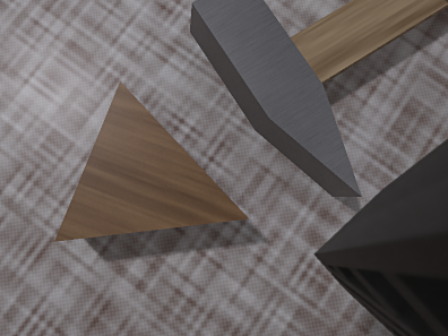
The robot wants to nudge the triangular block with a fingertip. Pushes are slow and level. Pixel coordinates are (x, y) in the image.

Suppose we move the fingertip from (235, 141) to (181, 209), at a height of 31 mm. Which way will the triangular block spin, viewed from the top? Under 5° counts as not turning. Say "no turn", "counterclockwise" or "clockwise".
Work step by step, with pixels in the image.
In the image, it goes mostly down.
The center of mass is at (145, 180).
The push's line passes right of the center of mass.
Pushing down, right of the center of mass, turns it clockwise.
Answer: clockwise
